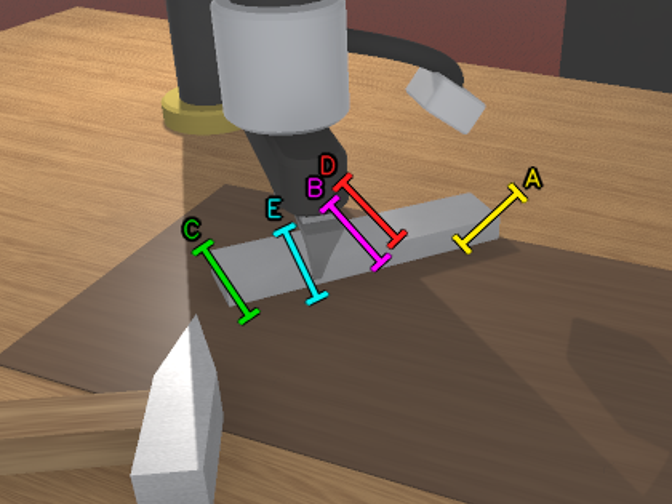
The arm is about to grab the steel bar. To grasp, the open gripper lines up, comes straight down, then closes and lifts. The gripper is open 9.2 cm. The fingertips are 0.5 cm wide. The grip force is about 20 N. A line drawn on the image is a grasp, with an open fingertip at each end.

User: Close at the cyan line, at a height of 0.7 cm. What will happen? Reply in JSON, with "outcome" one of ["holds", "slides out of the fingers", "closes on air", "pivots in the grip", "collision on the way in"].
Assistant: {"outcome": "pivots in the grip"}
